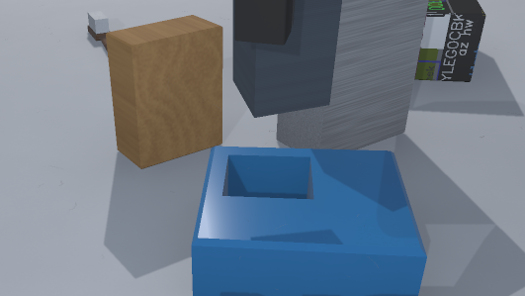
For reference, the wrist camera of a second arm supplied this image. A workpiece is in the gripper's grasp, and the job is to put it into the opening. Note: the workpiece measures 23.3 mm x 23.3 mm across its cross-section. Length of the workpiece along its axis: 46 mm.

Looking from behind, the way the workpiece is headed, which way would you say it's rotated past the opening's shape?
Counterclockwise.
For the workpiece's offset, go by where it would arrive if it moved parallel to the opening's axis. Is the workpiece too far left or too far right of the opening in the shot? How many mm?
Right, 2 mm
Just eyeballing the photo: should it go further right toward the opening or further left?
It should go further left.
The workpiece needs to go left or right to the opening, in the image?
Left
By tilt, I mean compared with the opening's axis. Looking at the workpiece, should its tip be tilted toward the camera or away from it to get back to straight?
toward
